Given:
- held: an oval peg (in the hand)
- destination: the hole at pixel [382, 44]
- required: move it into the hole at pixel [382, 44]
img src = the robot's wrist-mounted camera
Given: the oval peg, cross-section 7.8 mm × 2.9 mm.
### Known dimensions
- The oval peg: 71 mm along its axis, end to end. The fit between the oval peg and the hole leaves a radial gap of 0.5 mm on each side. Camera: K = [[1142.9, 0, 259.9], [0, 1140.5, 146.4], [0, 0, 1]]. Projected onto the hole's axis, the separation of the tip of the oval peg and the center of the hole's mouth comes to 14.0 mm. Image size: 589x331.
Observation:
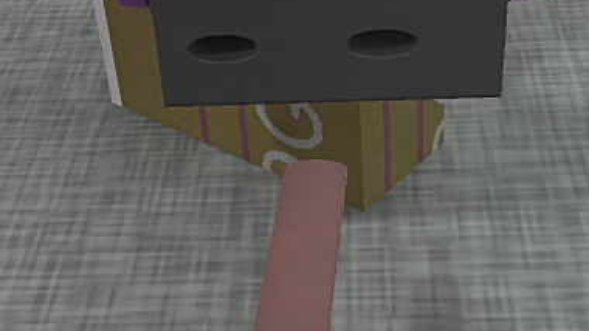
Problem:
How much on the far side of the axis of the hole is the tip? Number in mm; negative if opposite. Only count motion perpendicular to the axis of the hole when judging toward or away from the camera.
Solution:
9.0
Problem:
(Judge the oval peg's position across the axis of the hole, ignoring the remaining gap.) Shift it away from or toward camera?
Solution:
Toward
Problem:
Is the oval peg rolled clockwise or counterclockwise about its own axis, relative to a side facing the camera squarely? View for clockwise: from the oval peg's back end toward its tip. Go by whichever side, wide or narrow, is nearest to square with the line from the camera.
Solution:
counterclockwise
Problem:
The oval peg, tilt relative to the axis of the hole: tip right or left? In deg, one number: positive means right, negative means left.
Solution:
5
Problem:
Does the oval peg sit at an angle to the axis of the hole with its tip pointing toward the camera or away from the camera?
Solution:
away
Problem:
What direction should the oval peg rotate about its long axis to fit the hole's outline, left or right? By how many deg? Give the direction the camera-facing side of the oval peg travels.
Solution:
right, 2°
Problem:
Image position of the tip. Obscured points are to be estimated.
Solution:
[316, 167]
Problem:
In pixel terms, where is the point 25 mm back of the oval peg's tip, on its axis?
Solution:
[296, 296]
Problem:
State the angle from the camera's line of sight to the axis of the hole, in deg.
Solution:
30°
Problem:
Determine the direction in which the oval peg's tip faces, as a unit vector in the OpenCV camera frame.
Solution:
[0.12, -0.53, 0.84]
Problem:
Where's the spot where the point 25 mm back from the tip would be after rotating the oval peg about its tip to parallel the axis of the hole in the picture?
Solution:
[315, 308]
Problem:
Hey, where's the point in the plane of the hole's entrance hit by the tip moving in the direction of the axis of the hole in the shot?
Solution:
[316, 105]
